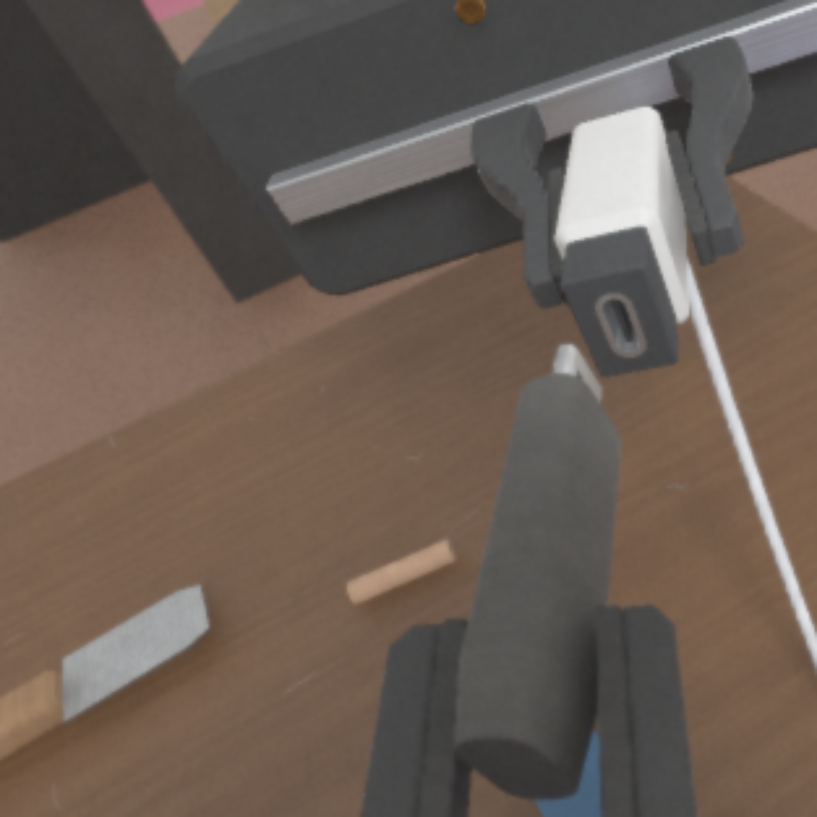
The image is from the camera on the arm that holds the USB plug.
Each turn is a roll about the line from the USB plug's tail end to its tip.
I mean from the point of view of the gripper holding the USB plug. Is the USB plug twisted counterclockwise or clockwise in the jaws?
counterclockwise
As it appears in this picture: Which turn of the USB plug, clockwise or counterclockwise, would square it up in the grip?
clockwise
